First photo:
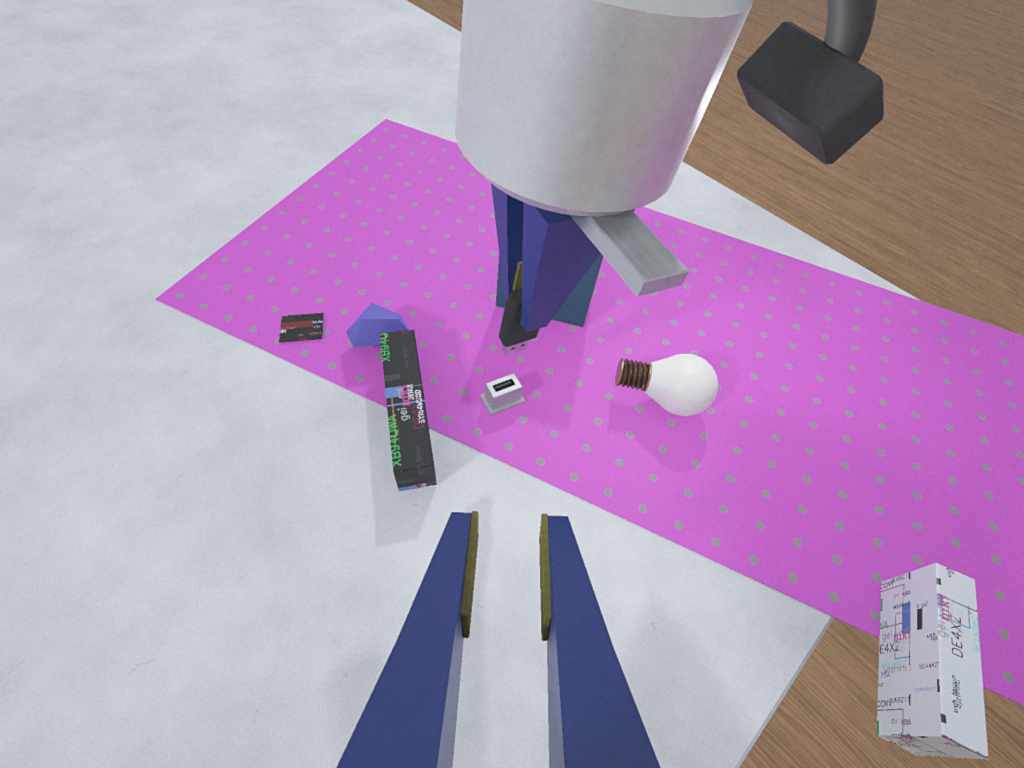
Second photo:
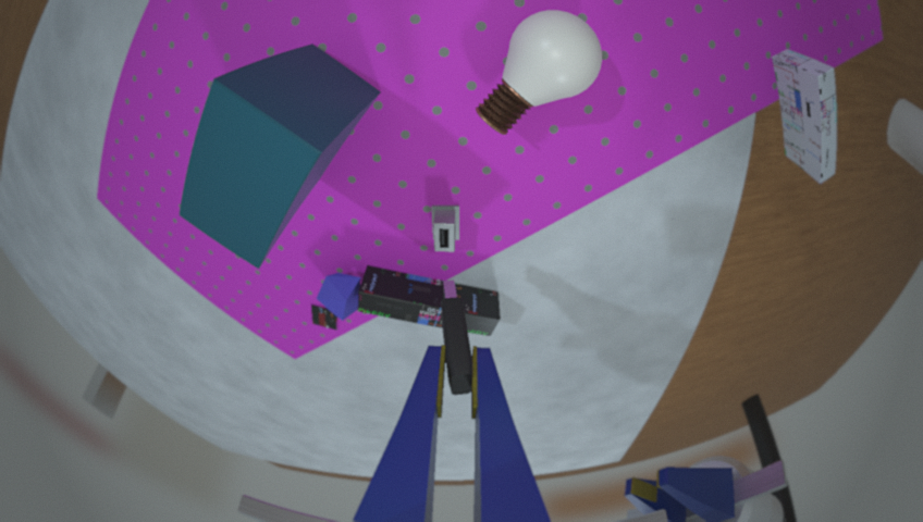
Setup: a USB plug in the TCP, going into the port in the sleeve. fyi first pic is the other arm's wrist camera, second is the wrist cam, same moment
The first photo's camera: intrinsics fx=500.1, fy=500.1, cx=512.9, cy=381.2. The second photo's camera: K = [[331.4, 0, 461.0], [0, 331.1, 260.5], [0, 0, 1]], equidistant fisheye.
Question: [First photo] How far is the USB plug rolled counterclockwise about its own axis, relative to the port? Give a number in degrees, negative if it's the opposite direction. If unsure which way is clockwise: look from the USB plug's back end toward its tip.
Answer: -1
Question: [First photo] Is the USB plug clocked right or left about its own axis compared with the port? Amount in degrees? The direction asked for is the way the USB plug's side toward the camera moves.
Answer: Left, 1°
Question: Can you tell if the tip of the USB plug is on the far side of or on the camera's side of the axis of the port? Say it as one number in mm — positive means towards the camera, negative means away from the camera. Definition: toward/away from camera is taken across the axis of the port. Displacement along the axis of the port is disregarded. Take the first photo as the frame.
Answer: 3.0
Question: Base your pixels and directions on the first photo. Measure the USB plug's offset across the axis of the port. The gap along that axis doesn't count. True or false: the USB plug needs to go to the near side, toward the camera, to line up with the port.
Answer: False
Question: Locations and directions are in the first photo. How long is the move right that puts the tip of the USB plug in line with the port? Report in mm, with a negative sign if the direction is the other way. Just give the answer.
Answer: -3.3
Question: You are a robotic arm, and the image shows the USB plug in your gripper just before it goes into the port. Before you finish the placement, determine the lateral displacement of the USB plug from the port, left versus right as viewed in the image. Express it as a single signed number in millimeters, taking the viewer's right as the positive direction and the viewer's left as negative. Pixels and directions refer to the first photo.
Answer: +3.3 mm
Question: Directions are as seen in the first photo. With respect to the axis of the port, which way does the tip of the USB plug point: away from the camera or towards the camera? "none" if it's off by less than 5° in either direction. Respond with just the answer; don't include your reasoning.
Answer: Away
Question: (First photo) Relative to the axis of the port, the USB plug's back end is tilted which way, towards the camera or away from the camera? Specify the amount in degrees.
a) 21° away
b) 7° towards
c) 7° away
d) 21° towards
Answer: b
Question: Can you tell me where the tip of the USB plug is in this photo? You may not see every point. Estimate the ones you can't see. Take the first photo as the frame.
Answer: [514, 349]
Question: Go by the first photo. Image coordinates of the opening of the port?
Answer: [503, 385]
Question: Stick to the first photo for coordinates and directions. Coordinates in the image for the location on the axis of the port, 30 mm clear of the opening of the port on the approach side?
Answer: [507, 351]
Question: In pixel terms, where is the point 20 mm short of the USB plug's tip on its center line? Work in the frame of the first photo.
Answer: [520, 326]
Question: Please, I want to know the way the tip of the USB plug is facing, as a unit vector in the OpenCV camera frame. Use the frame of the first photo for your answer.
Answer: [-0.14, 0.45, 0.88]
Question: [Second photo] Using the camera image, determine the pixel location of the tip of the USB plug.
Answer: [448, 289]
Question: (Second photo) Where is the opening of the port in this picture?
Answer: [444, 238]
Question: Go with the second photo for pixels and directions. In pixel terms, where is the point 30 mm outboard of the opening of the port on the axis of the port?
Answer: [439, 280]
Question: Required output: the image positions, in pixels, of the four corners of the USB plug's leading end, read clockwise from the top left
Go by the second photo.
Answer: [443, 280], [454, 279], [453, 298], [443, 299]
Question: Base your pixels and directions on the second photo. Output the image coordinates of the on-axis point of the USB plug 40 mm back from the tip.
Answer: [460, 372]
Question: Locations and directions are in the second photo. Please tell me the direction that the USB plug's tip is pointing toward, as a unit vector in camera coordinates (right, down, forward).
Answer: [-0.12, -0.66, 0.74]
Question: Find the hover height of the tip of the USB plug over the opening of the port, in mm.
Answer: 36.6 mm
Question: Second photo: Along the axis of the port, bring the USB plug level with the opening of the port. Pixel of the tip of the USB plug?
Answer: [452, 236]
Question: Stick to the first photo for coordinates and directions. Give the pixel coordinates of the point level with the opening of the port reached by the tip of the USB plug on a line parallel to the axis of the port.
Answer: [509, 390]
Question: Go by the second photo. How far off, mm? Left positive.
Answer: -4.2 mm
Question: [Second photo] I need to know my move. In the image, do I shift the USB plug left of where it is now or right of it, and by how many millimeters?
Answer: Left of it, 4.2 mm
